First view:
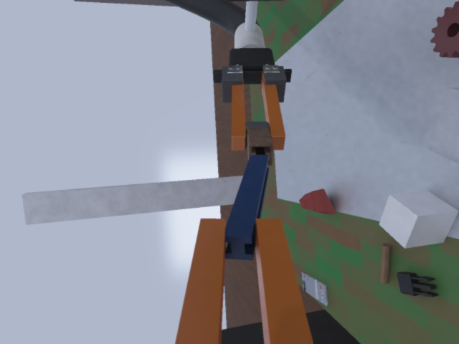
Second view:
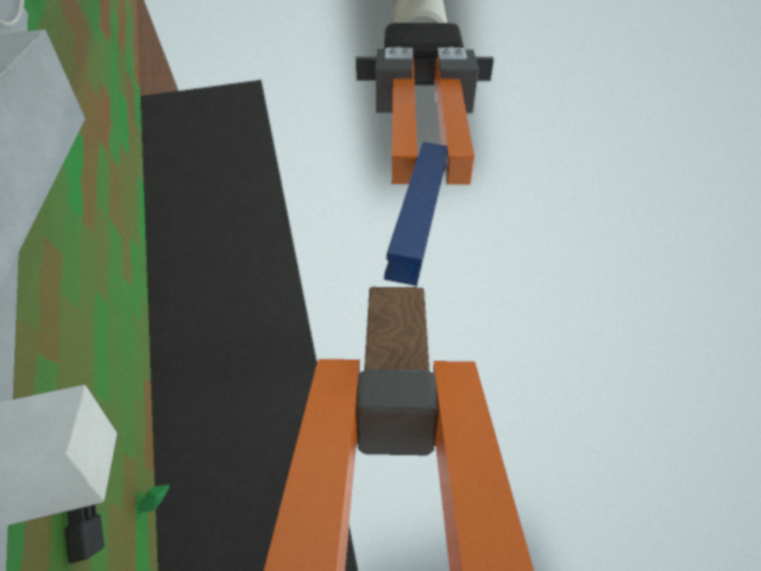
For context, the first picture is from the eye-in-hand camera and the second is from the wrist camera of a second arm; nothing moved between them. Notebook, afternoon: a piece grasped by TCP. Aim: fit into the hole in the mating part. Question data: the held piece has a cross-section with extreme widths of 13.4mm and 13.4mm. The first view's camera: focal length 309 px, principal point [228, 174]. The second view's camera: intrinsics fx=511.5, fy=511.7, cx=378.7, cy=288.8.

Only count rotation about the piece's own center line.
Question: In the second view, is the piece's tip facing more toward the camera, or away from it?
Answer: toward
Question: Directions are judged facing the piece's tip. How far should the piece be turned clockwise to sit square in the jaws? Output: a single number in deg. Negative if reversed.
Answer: -5
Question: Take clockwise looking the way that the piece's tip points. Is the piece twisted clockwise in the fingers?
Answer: no
